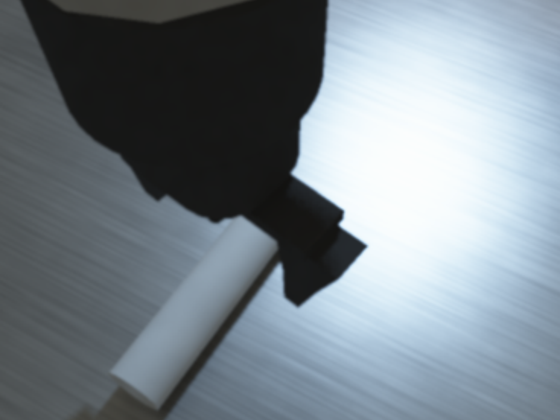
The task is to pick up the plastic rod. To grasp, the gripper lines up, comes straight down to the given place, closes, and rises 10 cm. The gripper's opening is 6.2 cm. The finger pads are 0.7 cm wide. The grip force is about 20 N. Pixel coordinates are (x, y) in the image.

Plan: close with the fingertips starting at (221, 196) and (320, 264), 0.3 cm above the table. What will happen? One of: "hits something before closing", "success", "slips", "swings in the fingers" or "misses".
success
